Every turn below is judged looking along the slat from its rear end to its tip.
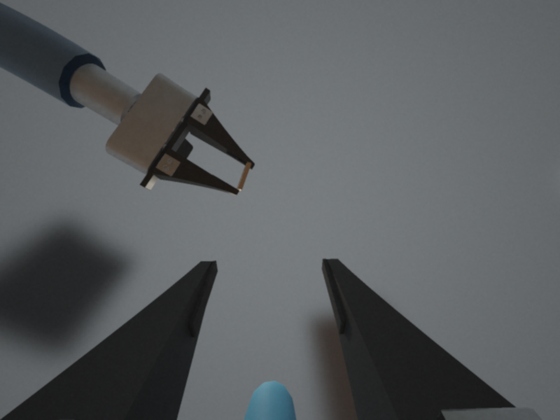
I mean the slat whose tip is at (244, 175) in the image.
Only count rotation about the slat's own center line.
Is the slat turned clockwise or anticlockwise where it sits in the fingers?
clockwise

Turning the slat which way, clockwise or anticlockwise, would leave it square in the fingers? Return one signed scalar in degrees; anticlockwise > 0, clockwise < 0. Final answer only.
11
